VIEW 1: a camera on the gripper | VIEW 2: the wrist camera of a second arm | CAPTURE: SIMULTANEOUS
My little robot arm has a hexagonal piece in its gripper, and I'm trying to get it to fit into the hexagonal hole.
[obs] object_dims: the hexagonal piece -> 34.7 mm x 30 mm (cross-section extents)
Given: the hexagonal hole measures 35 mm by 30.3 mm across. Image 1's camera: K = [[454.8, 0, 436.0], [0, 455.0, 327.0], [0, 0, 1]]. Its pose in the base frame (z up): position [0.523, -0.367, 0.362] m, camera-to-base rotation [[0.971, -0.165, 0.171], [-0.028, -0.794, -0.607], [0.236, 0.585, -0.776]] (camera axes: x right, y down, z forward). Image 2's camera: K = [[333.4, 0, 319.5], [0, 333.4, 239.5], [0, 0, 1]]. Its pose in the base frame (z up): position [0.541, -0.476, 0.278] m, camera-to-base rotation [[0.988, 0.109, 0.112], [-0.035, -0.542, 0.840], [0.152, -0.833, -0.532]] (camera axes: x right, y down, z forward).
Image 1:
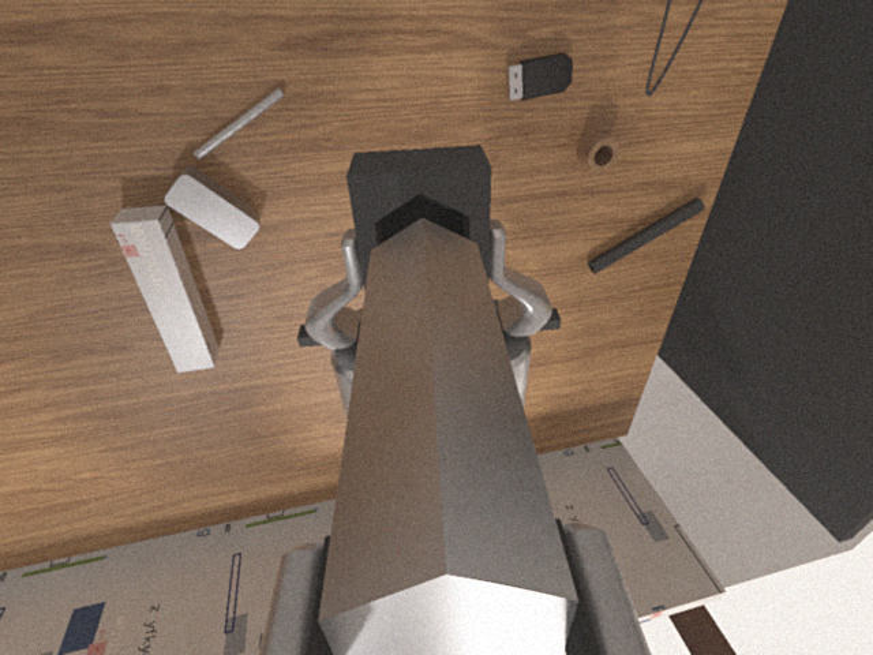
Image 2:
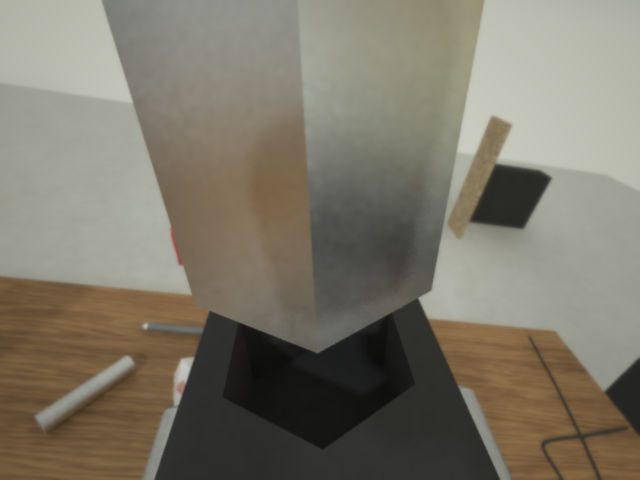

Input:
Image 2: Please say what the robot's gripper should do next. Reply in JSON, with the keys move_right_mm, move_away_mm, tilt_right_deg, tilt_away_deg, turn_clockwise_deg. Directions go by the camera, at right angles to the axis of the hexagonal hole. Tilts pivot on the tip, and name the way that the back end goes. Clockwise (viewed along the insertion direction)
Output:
{"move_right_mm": 0.0, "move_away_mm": 0.0, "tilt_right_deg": 0, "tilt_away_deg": 0, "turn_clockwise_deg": 0}
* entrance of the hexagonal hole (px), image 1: [424, 245]
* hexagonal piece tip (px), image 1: [426, 273]
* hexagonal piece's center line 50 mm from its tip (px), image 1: [434, 393]
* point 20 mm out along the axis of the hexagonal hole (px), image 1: [426, 275]
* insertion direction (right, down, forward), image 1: [-0.05, -0.59, 0.81]
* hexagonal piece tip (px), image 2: [312, 258]
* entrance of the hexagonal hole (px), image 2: [317, 346]
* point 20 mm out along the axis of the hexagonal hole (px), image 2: [311, 253]
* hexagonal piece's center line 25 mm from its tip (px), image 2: [301, 71]
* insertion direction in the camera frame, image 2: [0.03, 0.85, 0.52]
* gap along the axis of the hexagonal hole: 19 mm
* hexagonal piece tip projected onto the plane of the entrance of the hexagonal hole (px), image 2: [317, 346]
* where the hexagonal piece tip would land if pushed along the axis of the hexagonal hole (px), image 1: [424, 245]
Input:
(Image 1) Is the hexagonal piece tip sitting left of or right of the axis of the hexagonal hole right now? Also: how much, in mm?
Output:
0 mm
